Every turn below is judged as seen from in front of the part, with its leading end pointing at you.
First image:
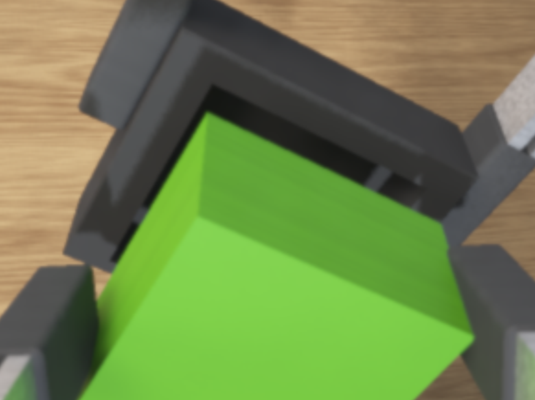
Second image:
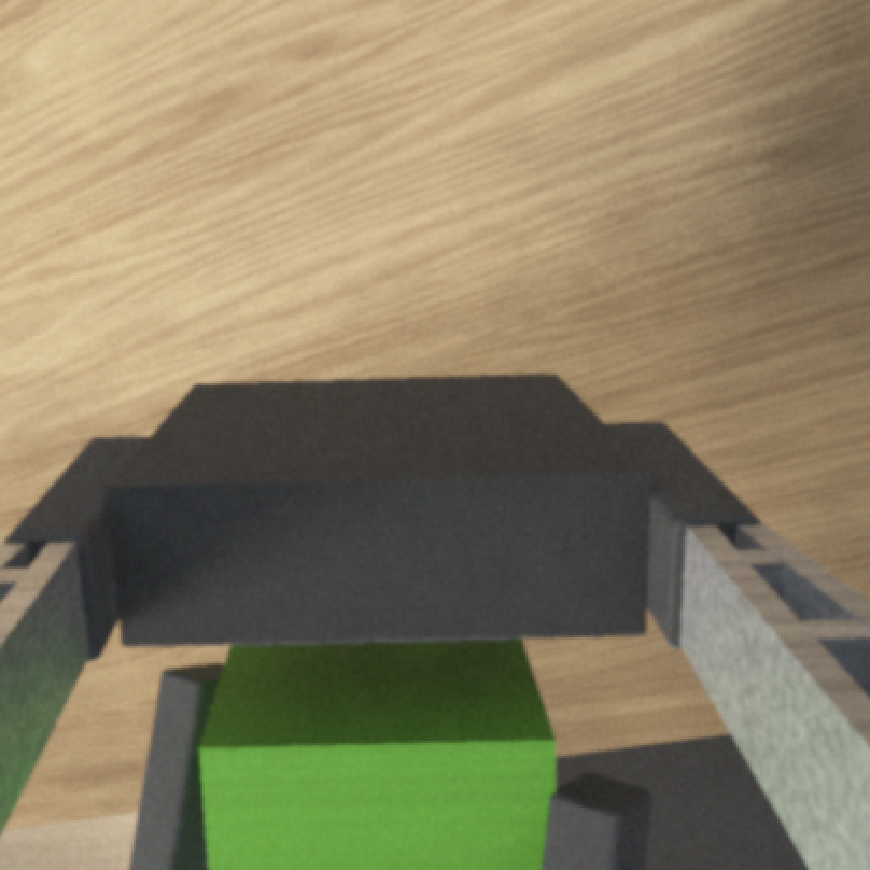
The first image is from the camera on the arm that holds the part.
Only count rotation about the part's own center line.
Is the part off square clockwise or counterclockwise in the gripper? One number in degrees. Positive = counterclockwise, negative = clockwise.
32
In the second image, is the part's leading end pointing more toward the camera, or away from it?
Toward
